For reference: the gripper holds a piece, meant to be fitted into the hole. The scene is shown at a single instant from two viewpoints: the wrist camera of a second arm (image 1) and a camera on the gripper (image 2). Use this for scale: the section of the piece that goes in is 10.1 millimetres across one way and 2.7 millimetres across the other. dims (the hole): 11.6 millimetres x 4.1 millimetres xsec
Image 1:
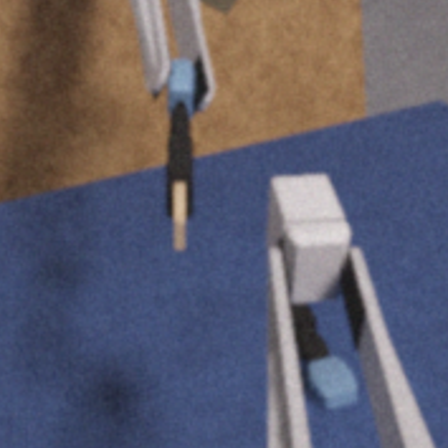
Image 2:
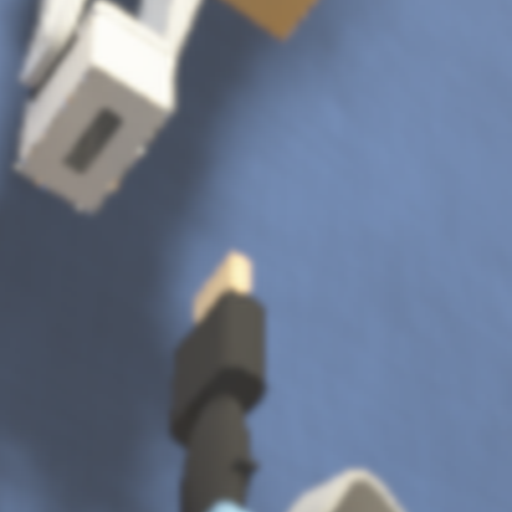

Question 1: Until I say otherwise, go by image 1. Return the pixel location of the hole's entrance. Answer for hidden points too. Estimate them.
[295, 210]
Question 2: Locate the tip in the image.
[179, 235]
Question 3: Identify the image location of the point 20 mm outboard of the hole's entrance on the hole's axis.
[280, 167]
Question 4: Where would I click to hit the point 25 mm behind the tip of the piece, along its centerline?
[179, 179]
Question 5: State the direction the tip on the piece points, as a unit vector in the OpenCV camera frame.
[0.03, 0.63, -0.77]
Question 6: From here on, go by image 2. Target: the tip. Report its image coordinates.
[221, 278]
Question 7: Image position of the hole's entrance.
[93, 141]
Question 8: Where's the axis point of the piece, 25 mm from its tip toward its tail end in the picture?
[218, 364]
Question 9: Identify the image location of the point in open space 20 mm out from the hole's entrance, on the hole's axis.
[88, 210]
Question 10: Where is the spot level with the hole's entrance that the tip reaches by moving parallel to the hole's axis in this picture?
[220, 271]
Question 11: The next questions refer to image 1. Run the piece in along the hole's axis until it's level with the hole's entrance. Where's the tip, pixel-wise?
[180, 241]
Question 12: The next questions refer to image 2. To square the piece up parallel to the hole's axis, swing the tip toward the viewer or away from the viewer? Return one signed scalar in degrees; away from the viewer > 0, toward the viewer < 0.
-4
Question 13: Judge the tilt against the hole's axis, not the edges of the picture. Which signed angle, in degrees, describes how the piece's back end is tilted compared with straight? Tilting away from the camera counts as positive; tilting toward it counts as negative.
-4°
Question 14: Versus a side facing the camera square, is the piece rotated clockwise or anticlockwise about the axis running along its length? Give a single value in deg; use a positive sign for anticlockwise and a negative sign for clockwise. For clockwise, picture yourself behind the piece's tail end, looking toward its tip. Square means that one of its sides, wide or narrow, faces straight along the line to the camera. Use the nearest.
-34
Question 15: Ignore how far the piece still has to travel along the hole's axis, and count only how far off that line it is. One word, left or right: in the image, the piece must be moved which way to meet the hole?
left
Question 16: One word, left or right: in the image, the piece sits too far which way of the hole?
right
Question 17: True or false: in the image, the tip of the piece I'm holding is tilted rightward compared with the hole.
True
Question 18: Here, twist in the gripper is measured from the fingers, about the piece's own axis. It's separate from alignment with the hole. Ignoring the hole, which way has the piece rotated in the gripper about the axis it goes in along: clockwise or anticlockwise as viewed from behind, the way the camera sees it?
clockwise
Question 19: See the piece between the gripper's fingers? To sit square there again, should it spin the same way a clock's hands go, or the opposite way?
It should spin the opposite way to a clock's hands, by 29°.
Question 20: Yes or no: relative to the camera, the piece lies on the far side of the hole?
Yes
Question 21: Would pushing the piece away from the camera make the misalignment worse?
Yes
